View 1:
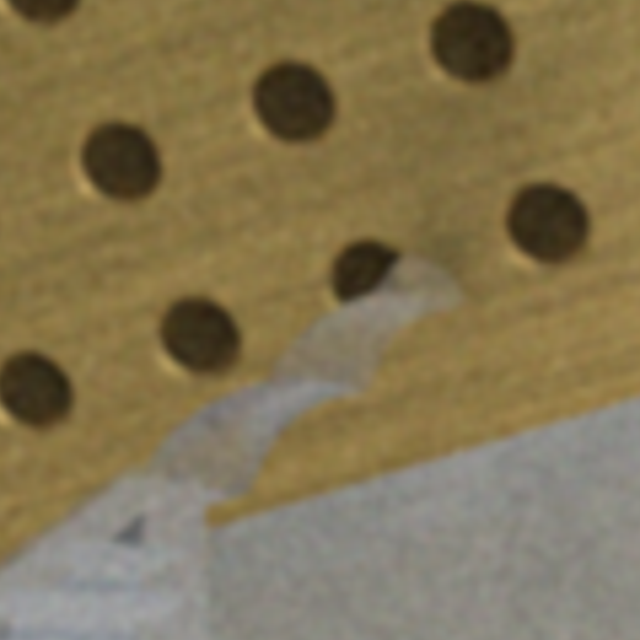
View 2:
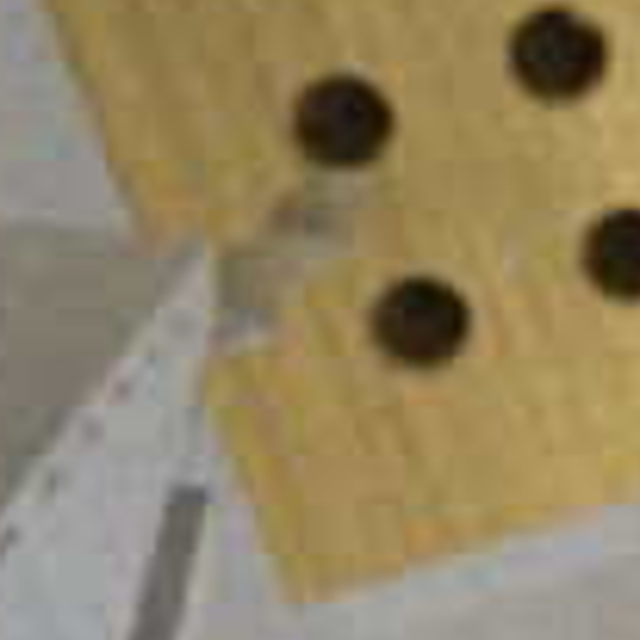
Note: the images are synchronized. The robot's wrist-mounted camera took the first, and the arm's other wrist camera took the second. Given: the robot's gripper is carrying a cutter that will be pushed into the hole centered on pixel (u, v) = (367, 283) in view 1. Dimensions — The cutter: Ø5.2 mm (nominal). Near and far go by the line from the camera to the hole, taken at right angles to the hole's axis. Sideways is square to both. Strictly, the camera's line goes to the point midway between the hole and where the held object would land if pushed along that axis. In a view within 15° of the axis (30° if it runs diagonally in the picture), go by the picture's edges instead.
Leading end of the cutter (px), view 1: (431, 282)
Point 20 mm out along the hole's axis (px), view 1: (227, 420)
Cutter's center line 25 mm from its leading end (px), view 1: (216, 456)
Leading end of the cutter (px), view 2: (344, 202)
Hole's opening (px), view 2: (338, 125)
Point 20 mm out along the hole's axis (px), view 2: (220, 264)
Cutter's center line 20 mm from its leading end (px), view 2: (229, 313)
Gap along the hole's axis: 0 mm
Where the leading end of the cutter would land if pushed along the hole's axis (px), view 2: (346, 199)
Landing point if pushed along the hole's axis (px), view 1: (433, 280)

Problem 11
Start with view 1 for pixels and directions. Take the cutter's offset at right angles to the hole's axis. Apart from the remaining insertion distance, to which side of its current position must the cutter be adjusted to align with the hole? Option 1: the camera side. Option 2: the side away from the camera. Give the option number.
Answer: 2

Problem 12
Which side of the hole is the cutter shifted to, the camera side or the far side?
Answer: The camera side, 3 mm.

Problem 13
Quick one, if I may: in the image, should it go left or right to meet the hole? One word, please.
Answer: left

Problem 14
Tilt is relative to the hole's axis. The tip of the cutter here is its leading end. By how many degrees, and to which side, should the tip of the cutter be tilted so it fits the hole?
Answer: 4° to the left

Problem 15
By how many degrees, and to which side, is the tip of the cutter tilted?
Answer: 4° to the right
